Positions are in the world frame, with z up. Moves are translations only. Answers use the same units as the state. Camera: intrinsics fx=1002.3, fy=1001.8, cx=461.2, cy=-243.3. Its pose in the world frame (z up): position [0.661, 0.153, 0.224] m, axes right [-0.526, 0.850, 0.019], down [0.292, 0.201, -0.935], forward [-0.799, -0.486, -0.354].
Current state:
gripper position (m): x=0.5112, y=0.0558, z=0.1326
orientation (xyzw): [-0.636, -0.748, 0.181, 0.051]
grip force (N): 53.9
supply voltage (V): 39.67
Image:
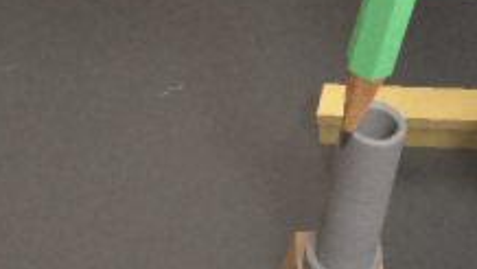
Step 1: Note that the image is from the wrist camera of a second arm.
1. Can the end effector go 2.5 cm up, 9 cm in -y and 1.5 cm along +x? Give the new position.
x=0.5262, y=-0.0342, z=0.1576
